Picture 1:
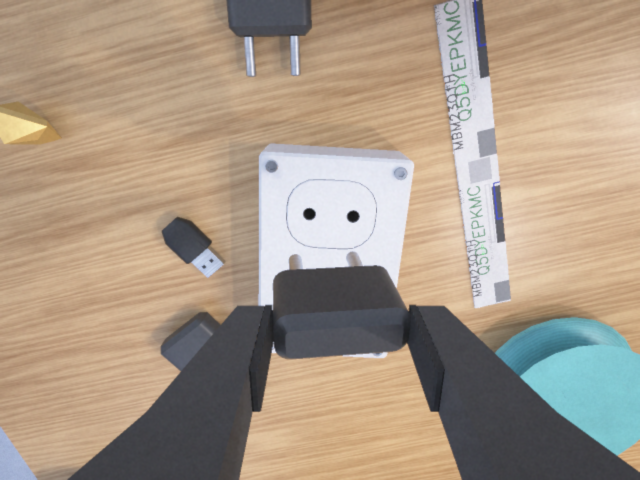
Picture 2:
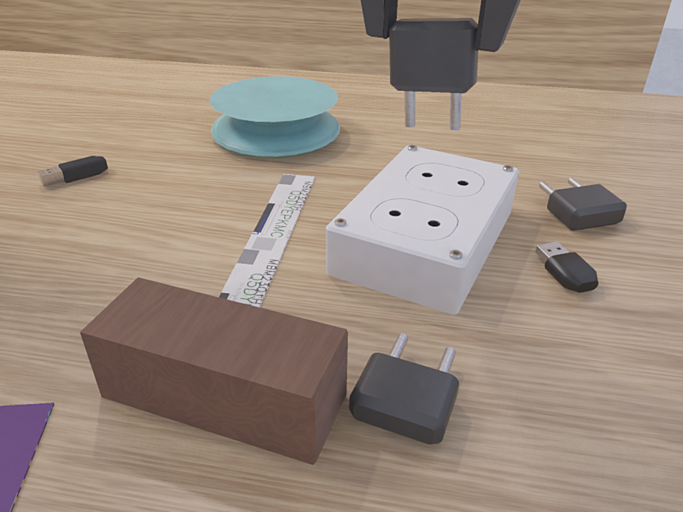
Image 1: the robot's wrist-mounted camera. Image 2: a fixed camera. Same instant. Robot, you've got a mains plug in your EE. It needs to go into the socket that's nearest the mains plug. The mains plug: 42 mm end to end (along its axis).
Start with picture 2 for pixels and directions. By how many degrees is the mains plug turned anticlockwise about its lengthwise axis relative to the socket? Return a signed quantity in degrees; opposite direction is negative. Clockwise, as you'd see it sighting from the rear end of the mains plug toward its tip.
+3.3
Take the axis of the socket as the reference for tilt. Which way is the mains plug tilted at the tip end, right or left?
Right
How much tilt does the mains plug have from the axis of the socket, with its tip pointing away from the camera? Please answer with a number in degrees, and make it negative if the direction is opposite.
-6.3
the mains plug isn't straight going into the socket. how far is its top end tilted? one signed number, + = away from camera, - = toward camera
+6.3°
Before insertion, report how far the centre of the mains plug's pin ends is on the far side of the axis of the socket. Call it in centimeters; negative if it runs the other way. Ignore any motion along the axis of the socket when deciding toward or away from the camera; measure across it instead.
-0.01
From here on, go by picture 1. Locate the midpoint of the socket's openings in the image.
(331, 215)
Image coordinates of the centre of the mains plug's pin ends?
(323, 257)
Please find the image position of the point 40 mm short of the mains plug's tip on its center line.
(343, 336)
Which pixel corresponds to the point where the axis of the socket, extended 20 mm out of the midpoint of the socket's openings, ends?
(332, 231)
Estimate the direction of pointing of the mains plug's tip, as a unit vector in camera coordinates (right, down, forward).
[-0.11, -0.43, 0.89]
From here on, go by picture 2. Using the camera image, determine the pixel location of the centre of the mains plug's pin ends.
(432, 128)
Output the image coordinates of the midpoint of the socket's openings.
(414, 218)
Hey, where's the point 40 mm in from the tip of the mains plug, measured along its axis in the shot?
(433, 24)
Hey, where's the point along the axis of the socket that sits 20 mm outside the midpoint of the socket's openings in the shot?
(418, 179)
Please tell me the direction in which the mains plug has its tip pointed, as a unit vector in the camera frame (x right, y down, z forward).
[0.06, 0.88, 0.47]
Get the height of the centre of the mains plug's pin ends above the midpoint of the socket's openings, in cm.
4.39 cm
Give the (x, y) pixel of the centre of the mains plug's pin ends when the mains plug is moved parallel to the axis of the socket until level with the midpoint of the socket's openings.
(422, 219)
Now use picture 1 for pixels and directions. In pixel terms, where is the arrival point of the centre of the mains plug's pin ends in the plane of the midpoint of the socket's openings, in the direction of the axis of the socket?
(322, 217)
